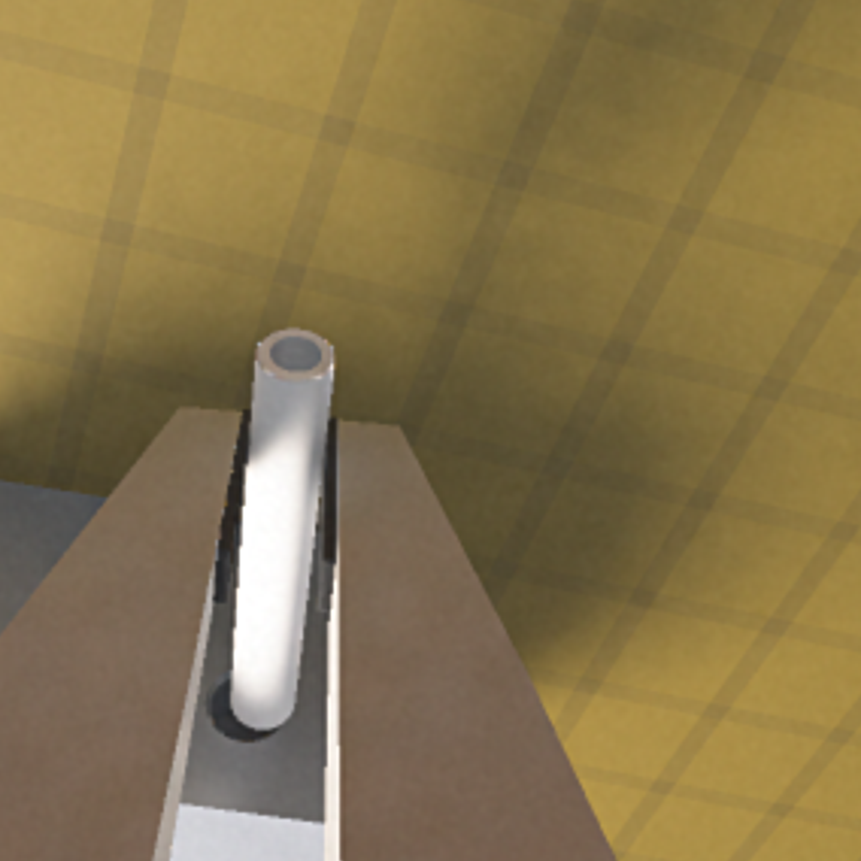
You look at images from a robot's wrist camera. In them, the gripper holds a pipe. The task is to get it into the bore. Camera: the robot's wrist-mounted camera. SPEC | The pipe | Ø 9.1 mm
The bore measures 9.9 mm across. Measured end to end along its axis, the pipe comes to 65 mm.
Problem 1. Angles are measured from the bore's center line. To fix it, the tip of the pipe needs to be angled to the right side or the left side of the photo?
It needs to be angled to the left side.
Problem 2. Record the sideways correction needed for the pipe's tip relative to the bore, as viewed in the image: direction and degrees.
Left, 6°
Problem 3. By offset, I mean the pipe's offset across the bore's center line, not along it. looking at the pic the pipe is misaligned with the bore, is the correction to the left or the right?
to the left
